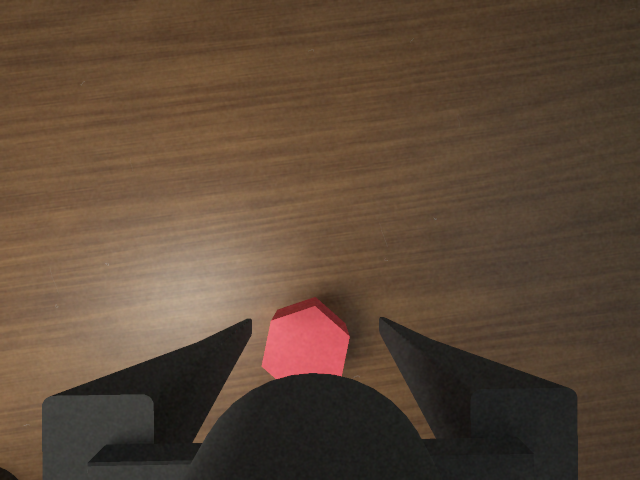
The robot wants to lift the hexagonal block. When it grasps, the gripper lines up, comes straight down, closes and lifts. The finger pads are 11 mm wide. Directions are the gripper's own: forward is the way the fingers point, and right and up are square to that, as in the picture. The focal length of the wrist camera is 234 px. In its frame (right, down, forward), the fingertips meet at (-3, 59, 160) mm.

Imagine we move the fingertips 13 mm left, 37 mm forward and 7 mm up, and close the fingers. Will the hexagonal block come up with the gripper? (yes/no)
no
